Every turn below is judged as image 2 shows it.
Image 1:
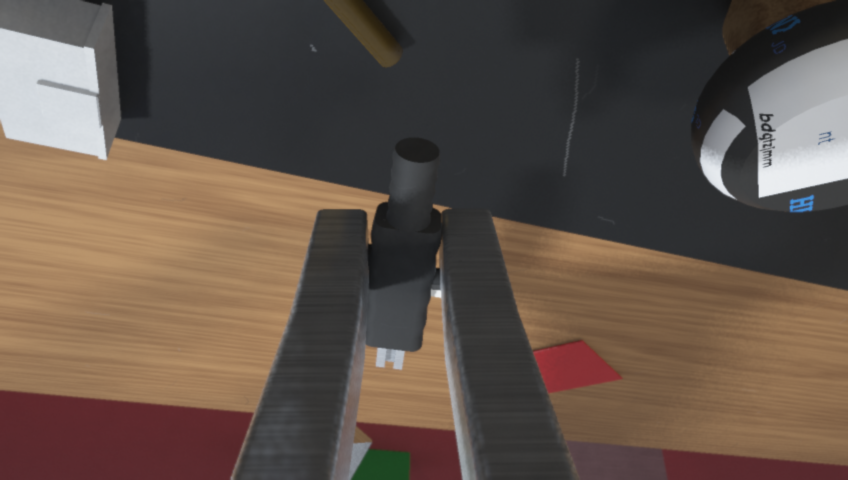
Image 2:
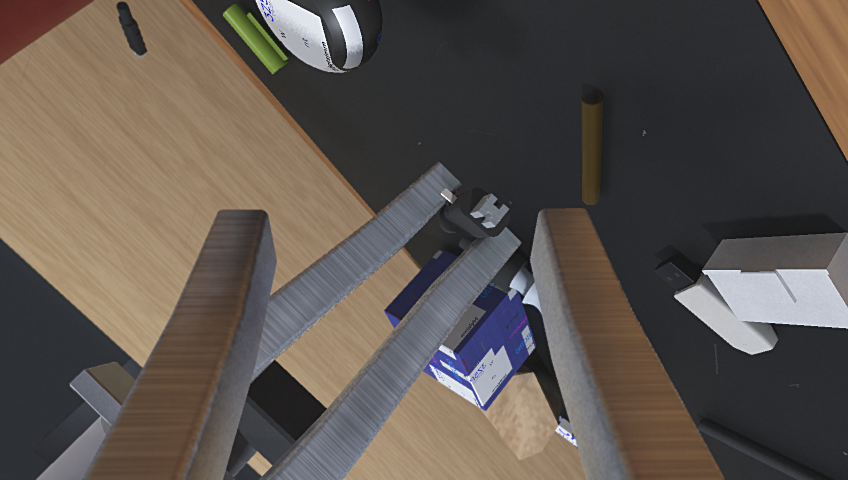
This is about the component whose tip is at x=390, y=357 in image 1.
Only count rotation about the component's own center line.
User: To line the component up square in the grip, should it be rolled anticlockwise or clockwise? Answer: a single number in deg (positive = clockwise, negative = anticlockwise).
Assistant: +5
